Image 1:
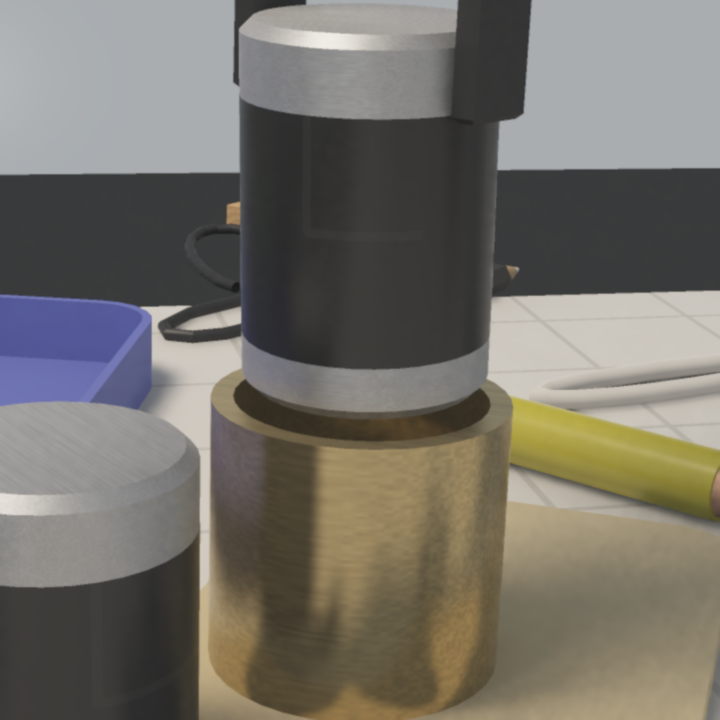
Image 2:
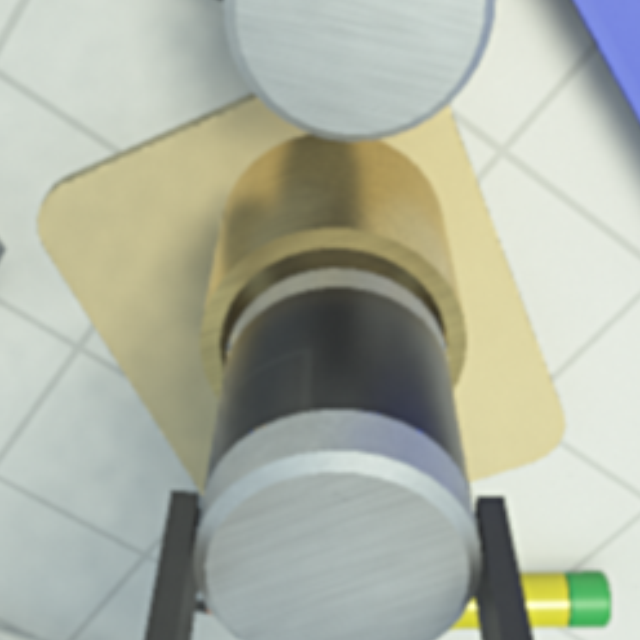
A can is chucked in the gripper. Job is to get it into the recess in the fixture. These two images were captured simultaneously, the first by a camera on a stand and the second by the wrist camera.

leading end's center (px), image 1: (364, 379)
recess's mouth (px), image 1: (362, 397)
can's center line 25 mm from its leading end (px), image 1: (367, 238)
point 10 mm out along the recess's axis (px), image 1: (364, 341)
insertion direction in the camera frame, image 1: [-0.04, 0.95, 0.30]
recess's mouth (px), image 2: (332, 350)
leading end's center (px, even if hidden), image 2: (336, 363)
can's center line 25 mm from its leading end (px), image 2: (336, 436)
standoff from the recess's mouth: 2.8 mm
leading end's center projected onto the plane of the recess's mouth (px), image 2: (336, 355)
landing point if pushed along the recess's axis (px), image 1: (364, 394)
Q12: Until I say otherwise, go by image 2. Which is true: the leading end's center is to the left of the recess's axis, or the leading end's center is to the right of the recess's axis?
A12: right
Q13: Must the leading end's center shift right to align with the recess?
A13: no
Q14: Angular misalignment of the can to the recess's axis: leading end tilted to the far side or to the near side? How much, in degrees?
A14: 2.2° to the far side
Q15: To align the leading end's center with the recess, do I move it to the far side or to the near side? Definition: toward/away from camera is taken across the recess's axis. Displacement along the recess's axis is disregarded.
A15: near side
